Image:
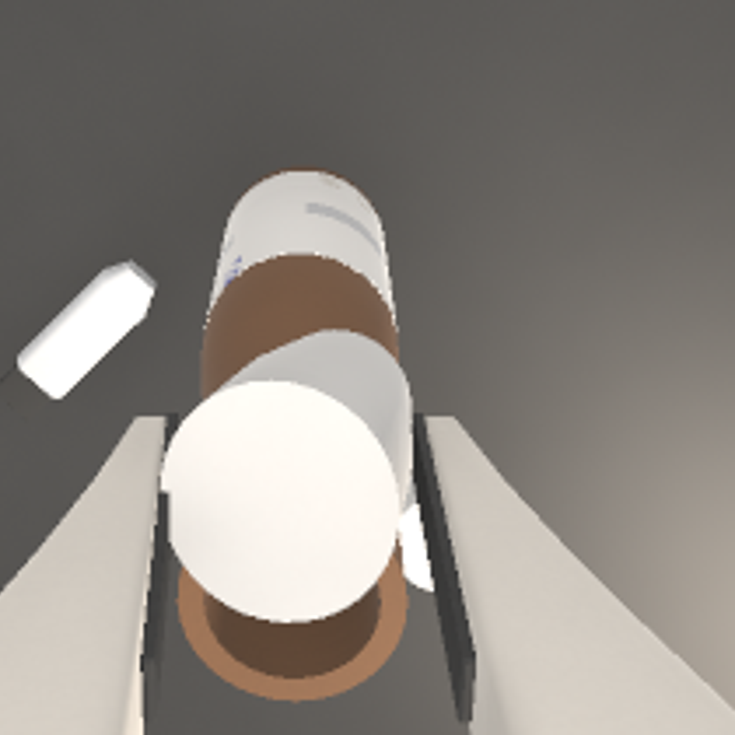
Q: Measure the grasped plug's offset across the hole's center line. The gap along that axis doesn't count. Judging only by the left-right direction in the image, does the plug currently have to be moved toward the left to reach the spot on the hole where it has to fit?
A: Yes
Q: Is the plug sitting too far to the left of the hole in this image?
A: No
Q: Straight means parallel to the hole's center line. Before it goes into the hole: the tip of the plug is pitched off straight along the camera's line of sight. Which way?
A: Away from the lens
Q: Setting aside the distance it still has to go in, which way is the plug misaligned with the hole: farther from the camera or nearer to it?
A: Nearer
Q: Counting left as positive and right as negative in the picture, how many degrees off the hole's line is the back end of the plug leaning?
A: 11°
